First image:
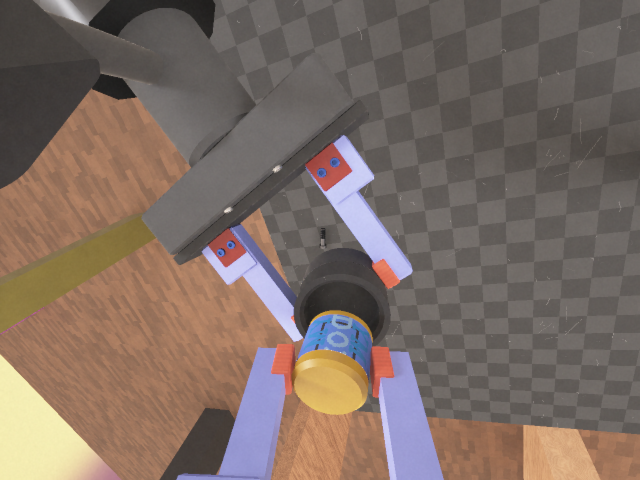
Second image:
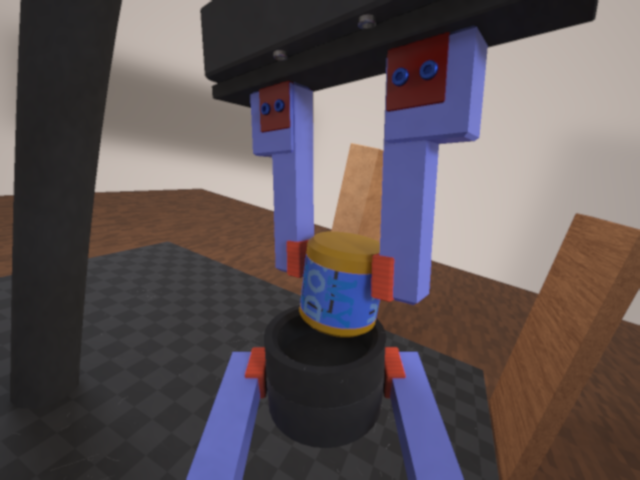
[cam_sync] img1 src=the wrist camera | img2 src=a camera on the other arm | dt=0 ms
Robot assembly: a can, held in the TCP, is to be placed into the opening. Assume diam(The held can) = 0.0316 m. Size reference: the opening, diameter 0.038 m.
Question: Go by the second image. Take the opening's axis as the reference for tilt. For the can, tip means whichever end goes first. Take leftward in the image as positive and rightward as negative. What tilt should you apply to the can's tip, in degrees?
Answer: -8°

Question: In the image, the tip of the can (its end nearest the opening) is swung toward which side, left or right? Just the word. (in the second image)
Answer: left

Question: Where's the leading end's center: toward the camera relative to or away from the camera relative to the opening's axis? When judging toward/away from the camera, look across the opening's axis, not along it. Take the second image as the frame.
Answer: Away

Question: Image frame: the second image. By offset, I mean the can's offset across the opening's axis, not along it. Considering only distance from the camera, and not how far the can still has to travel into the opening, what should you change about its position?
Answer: Move it closer to the camera

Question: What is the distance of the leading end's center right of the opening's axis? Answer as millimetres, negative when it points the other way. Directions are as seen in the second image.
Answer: 5

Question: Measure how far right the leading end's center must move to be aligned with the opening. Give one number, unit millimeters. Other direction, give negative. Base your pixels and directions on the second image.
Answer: -5
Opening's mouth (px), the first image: (341, 317)
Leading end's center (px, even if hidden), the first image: (340, 333)
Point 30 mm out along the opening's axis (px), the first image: (337, 362)
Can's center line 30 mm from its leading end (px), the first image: (328, 385)
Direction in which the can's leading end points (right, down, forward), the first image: [0.21, -0.43, 0.88]
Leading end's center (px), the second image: (336, 317)
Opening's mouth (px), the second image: (325, 330)
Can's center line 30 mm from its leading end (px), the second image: (348, 249)
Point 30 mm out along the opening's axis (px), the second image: (325, 259)
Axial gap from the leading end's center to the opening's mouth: 2 mm
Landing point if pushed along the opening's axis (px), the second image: (336, 322)
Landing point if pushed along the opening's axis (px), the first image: (340, 330)
